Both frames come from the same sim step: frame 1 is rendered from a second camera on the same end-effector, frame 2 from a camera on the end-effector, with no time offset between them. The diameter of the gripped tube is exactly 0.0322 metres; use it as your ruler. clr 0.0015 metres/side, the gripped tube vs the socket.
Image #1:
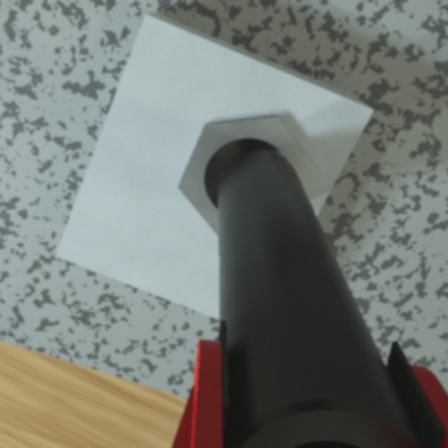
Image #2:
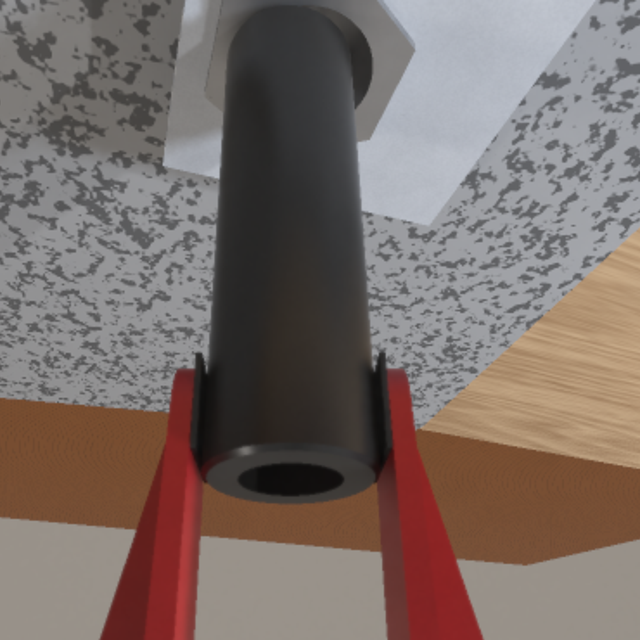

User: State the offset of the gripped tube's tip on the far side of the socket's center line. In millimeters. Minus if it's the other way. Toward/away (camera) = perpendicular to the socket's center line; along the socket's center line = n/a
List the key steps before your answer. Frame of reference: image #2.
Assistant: Image #2: leading end at [289, 69], socket at [305, 74]
Image #1: leading end at [258, 188], socket at [248, 180]
Let g be the gap along the axis, d the offset away from image #2's camera, and s the offset to the right in image #2
s ≈ -4.4 mm
In image #2 it looks -1.3 mm out along the axis: 0.58 g + 0.81 d + 0.02 s = -1.3
In image #1 it looks 4.0 mm out along the axis: 0.4 g - 0.89 d - 0.23 s = 4.0
Solving: g = 1.6 mm, d = -2.6 mm
=> -2.6
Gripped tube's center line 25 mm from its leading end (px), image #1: [265, 219]
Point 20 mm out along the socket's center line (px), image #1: [251, 202]
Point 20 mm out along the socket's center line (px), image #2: [307, 128]
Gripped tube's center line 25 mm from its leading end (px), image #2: [289, 138]
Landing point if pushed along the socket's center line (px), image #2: [288, 65]
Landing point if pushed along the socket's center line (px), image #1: [258, 187]
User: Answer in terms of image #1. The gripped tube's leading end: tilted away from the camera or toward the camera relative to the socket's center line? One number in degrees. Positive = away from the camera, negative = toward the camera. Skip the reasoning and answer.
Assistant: 0
